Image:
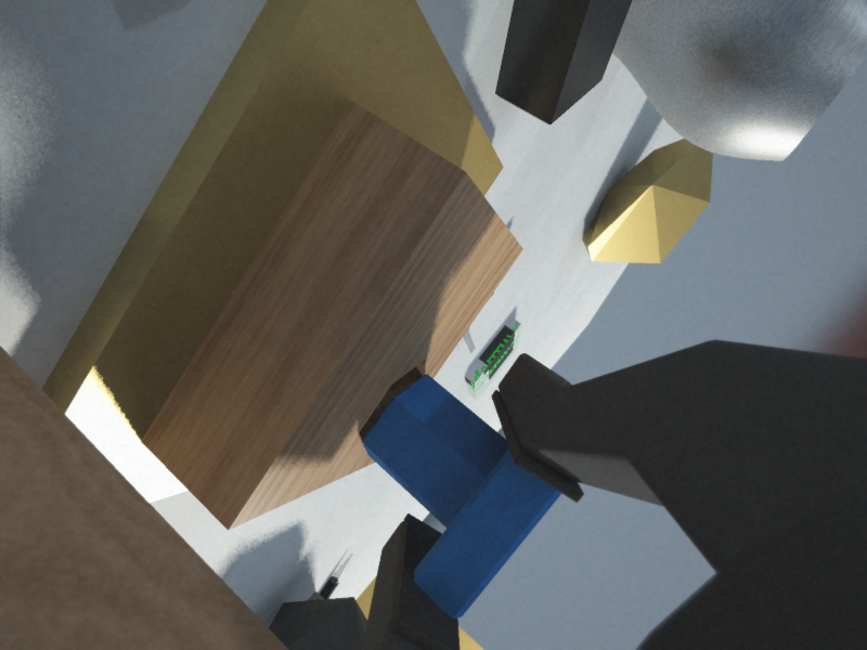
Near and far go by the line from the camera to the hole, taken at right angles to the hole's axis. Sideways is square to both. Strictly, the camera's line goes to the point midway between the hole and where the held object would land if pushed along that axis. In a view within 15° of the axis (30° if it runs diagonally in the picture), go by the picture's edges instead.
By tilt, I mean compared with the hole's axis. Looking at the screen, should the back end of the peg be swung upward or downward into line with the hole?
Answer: upward

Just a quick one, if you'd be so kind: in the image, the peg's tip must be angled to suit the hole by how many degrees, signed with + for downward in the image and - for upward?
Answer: +2°

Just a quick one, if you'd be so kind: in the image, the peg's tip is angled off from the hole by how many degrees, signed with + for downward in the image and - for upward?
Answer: -2°

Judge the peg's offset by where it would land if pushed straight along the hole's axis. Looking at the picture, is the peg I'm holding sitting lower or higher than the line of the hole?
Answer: lower
